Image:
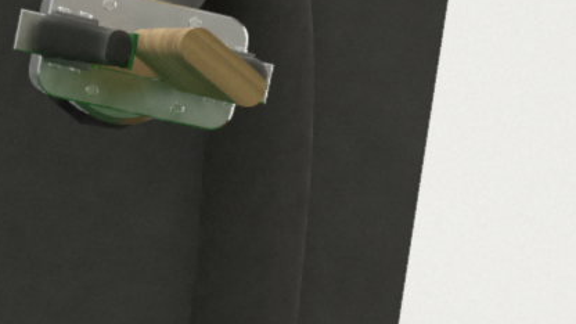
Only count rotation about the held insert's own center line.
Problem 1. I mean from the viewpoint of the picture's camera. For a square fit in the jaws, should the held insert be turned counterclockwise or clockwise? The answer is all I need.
Counterclockwise
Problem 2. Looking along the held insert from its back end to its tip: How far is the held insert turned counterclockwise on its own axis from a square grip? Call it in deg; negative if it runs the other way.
28
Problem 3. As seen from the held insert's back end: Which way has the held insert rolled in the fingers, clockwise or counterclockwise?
Counterclockwise
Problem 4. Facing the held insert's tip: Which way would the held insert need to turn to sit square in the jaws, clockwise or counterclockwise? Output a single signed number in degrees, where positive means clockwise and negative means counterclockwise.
-28
